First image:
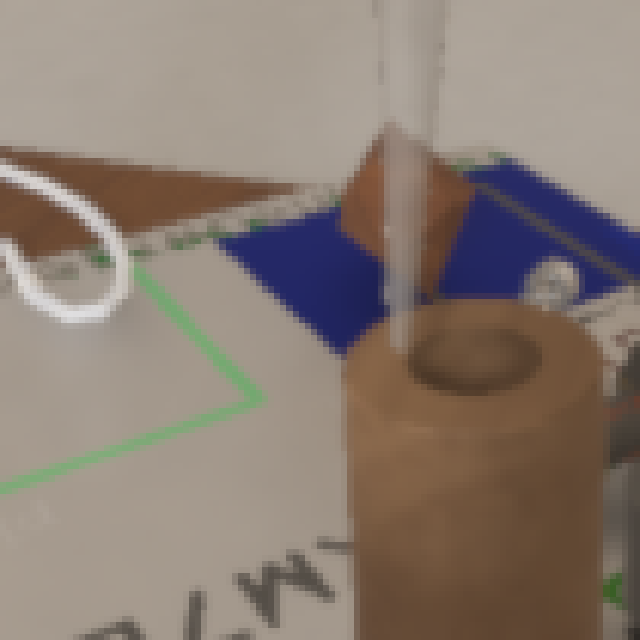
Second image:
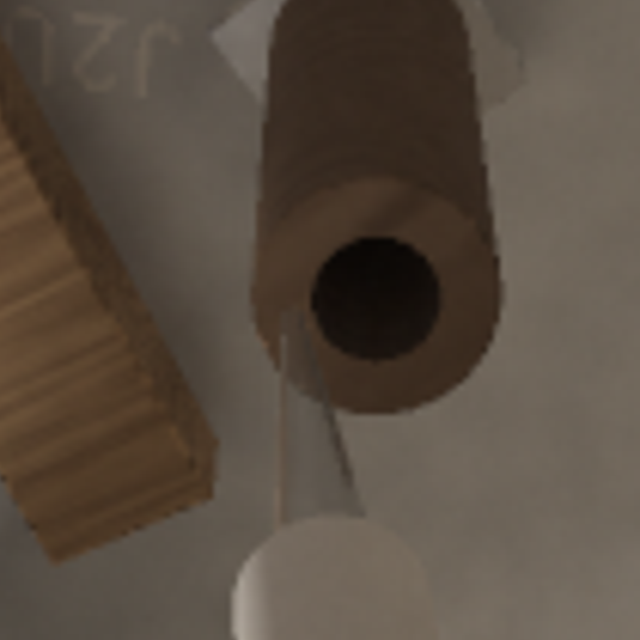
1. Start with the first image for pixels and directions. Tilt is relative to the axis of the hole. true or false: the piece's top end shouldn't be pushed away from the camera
true

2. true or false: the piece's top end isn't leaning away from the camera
false

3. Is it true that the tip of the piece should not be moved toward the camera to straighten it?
Yes

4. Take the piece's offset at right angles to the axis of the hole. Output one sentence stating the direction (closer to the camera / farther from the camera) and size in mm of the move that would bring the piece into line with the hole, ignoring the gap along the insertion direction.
Move it 4.5 mm farther from the camera.

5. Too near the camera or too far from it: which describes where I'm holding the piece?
Too near the camera.

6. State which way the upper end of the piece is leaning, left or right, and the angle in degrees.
Right, 3 degrees

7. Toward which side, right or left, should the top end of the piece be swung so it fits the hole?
left

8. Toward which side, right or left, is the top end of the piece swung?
right

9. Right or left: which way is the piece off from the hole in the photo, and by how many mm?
Left, 6.5 mm
